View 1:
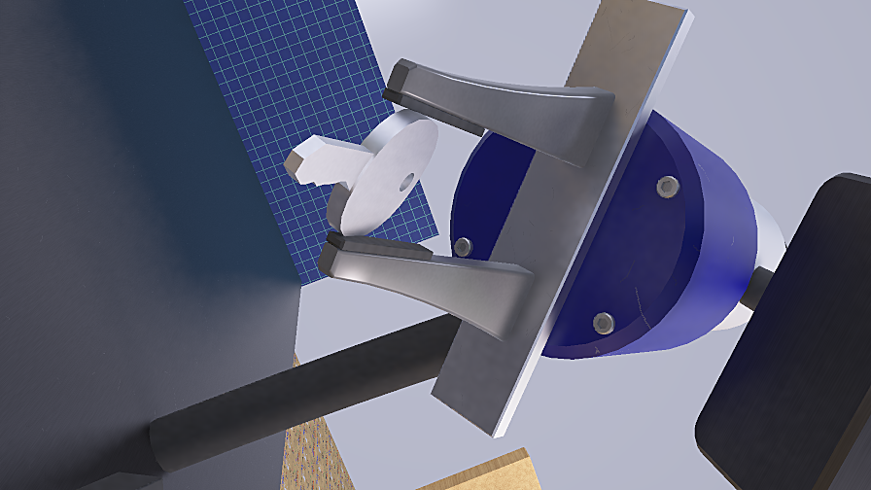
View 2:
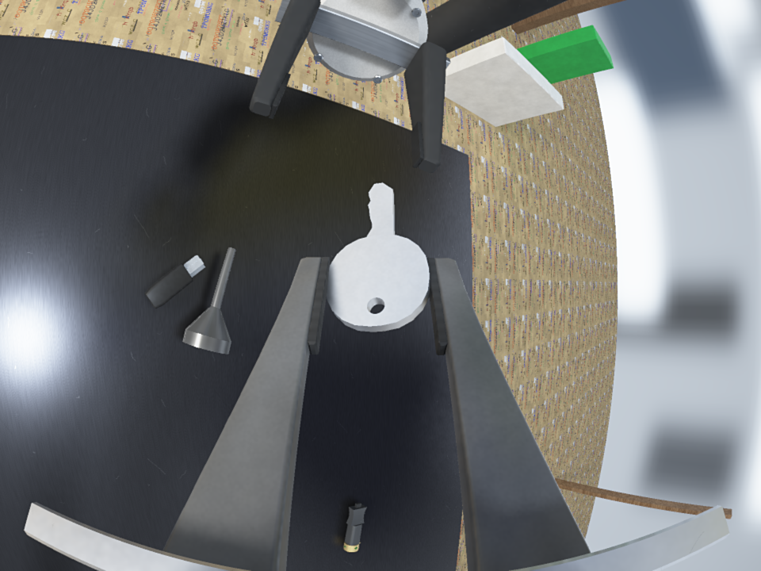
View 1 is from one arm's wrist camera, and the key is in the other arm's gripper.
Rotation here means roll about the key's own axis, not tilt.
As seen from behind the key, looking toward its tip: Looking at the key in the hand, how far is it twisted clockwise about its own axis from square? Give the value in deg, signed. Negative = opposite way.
-12
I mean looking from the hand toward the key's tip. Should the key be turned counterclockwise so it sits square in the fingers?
No
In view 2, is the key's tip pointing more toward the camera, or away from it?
Away
